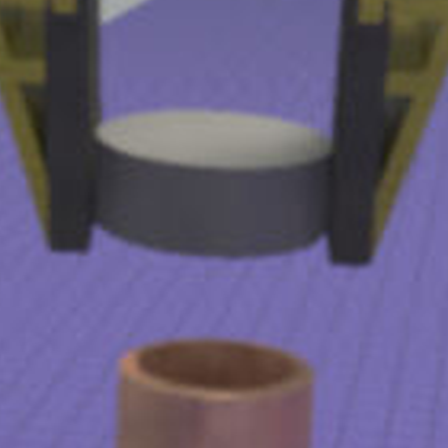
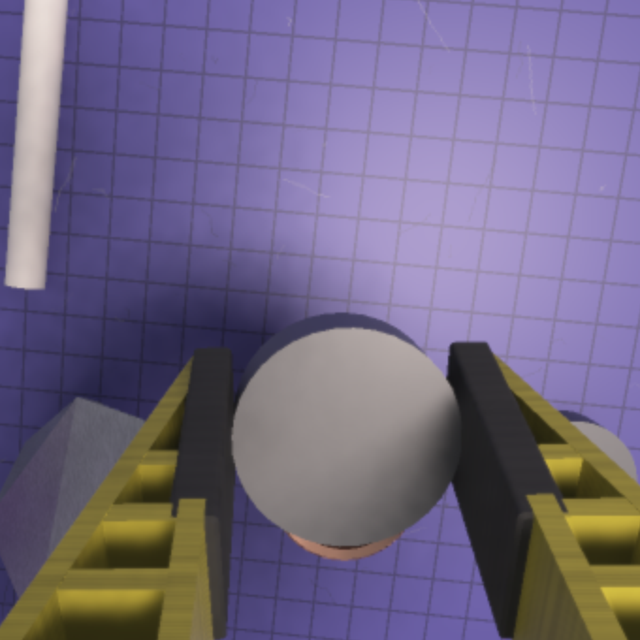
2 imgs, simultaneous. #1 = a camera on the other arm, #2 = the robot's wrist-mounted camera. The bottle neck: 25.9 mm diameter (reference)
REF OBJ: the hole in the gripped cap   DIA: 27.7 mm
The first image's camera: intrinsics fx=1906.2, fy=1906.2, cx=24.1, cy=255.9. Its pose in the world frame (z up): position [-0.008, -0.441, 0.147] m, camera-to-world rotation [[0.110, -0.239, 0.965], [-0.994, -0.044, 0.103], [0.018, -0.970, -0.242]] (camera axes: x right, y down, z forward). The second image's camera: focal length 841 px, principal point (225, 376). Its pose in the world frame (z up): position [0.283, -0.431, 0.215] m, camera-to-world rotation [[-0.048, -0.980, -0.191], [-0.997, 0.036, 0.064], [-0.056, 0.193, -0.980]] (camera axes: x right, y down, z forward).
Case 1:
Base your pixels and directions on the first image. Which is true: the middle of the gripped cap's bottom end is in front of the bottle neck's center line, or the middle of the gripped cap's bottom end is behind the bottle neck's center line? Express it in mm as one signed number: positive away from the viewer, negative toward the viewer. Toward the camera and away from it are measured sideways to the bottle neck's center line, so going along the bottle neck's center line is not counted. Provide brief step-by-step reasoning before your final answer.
The first image: leading end at (209, 224), bottle neck at (216, 364)
The second image: leading end at (337, 415), bottle neck at (344, 492)
Let g be the gap along the axis, d the offset away from the first image's camera, and s the offset to the right in the first image
s ≈ -1.8 mm
In the first image it looks 19.4 mm out along the axis: 0.96 g + 0.29 d = 19.4
In the second image it looks -11.8 mm out along the axis: 0.33 g - 0.92 d + 0.19 s = -11.8
Solving: g = 14.8 mm, d = 17.8 mm
Final answer: 17.8
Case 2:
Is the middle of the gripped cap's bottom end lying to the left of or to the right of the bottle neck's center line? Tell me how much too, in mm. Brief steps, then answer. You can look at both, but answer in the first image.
Leading end at (209, 224), bottle neck at (216, 364)
Gap along the axis ≈ 14.8 mm
Pushed straight on, it lands at (204, 326)
Its miss has a component of 13.4 px to the left
Scale that way ≈ 7.37 px/mm
Offset = 13.4 / 7.37 = 1.8 mm
Final answer: left, 1.8 mm
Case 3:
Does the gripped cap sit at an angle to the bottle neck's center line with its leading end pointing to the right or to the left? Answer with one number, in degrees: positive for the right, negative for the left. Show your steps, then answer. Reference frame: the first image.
Leading end at (209, 224)
10 mm back along its center line: (213, 154)
If it were straight, that would be at (212, 153)
The difference has a component of 1.7 px to the right
At about 7.3 px/mm, that's 1.7 / 7.3 = 0.2 mm
Its back end leans asin(0.2 / 10) = 1° that way, so its leading end points to the left
Final answer: -1
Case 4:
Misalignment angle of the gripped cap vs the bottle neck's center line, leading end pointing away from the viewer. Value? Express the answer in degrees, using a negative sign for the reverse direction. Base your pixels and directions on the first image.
3
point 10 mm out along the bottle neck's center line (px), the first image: (219, 291)
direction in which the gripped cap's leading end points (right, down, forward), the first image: [-0.04, 0.95, 0.30]
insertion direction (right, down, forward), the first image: [-0.02, 0.97, 0.24]
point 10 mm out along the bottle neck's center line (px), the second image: (349, 512)
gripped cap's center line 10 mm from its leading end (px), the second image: (344, 435)
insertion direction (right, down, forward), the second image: [0.06, -0.19, 0.98]
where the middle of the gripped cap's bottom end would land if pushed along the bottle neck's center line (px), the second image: (331, 394)
